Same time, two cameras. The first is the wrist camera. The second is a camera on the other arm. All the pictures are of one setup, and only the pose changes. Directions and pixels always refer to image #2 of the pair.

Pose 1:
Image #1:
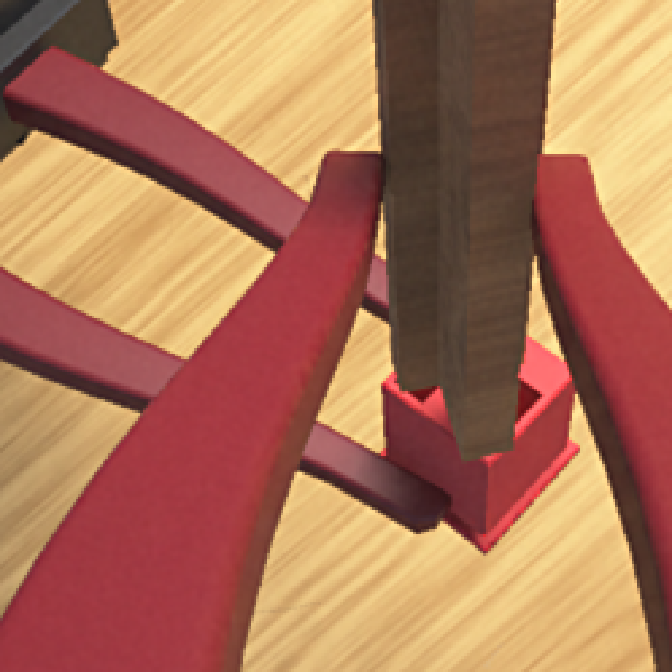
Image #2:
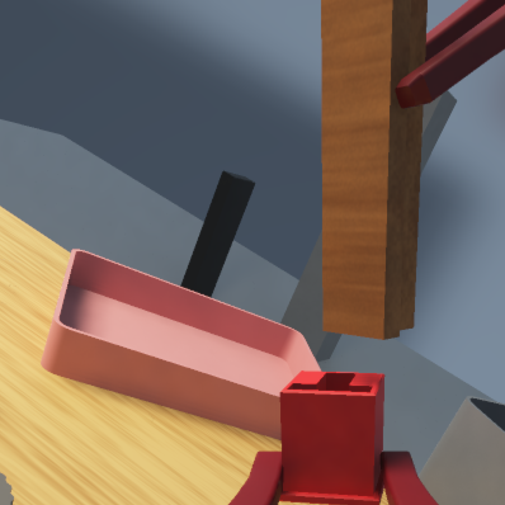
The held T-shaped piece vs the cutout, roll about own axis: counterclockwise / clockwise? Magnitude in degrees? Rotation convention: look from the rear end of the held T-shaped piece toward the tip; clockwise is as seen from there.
34 deg clockwise

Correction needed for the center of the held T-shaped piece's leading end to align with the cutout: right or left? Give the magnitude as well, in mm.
10 mm left

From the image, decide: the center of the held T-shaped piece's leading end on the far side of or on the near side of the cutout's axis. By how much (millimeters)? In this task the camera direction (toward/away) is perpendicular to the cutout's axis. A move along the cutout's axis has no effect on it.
4 mm to the far side

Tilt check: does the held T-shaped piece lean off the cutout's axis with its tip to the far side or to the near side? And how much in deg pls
0 deg
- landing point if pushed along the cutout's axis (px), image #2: x=377, y=377

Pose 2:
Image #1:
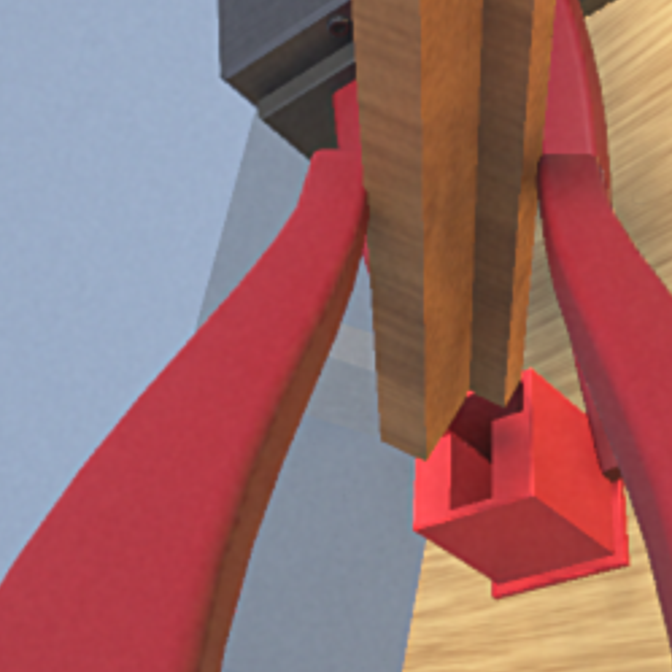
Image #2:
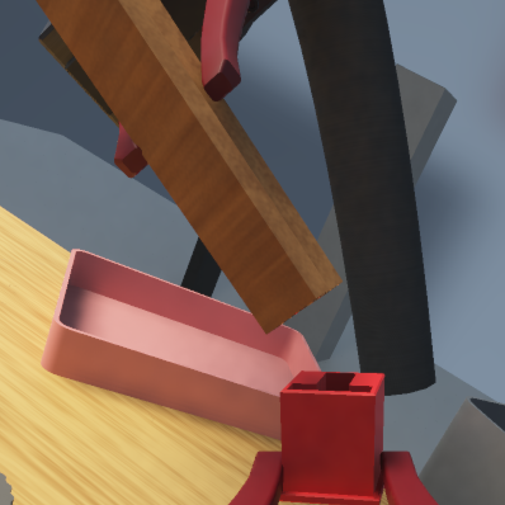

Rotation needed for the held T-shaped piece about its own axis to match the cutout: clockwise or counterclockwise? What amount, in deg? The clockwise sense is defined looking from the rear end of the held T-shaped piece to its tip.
27 deg counterclockwise

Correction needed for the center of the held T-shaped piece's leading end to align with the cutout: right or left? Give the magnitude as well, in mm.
5 mm right

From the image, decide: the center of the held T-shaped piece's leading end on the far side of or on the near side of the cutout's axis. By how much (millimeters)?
3 mm to the far side

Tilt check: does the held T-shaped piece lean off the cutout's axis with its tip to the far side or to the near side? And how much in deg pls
7 deg to the near side
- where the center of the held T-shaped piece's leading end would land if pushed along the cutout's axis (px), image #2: x=313, y=378

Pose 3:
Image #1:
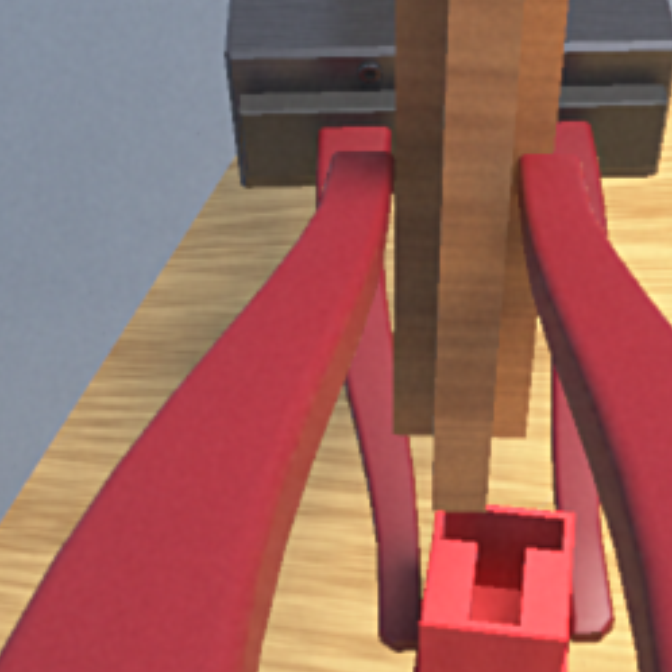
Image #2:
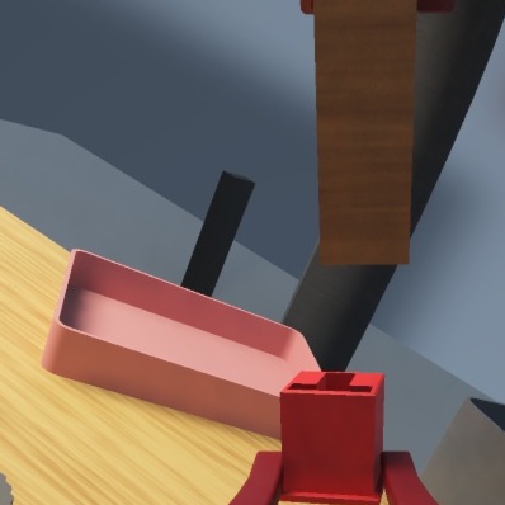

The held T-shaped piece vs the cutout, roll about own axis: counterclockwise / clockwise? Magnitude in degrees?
6 deg counterclockwise

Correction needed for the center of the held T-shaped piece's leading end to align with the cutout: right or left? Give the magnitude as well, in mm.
6 mm left

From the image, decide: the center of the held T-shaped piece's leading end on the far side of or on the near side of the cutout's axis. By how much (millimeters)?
0 mm

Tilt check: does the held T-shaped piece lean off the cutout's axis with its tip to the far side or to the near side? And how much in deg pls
6 deg to the far side
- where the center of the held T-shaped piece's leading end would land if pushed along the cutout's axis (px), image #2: x=363, y=381

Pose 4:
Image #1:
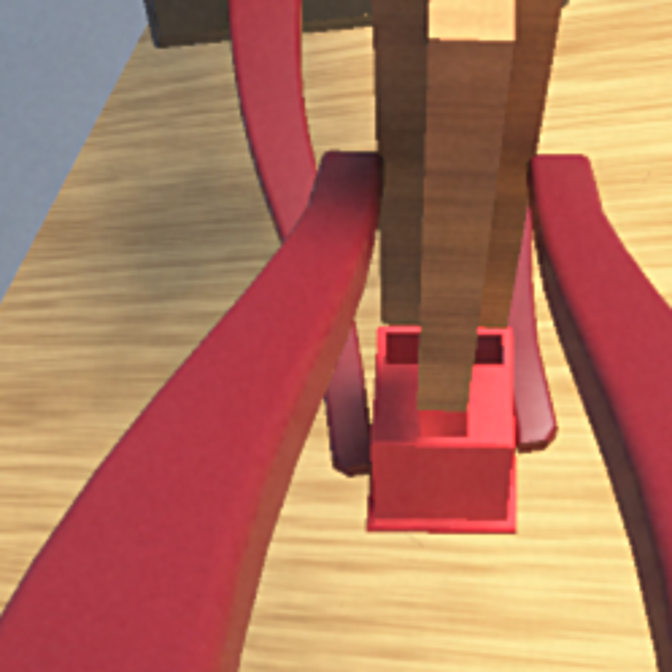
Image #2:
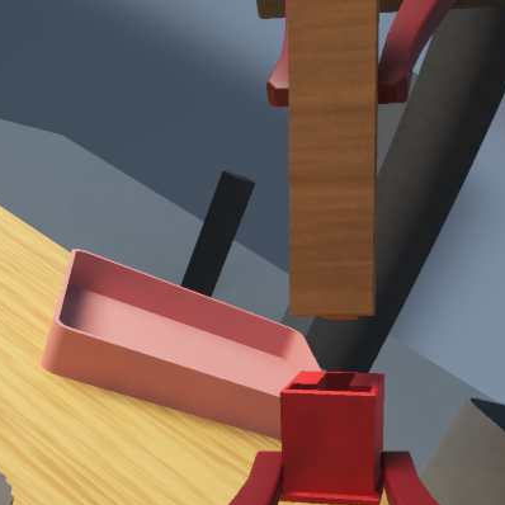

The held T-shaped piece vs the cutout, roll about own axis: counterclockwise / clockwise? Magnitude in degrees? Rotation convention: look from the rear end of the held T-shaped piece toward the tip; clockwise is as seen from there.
0 deg

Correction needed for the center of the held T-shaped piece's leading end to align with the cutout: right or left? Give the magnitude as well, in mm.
0 mm

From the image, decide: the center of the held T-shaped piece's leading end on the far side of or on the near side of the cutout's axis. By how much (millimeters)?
3 mm to the far side

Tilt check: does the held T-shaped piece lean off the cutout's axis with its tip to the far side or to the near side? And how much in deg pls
11 deg to the near side
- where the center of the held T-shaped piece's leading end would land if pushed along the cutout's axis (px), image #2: x=337, y=378

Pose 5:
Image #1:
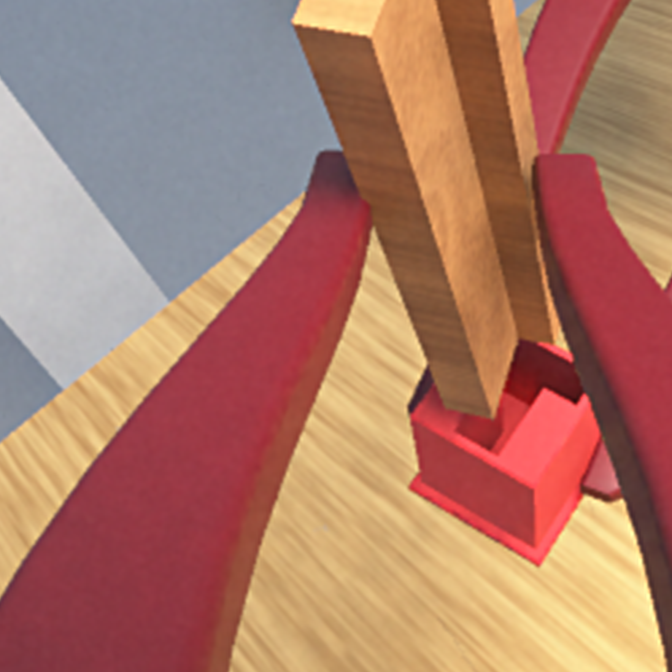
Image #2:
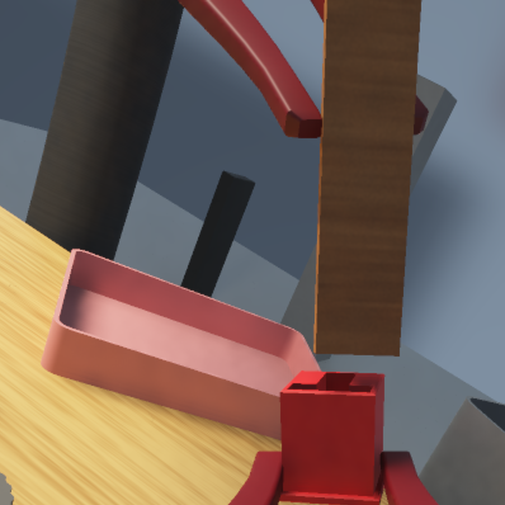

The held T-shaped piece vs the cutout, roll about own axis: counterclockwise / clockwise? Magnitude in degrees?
16 deg counterclockwise

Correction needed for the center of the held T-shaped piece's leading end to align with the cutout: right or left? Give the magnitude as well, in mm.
4 mm left

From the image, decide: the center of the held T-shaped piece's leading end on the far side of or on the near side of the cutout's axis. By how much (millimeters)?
1 mm to the near side

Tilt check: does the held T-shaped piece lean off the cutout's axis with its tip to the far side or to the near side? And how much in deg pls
7 deg to the near side
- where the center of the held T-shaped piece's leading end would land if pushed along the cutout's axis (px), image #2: x=351, y=382
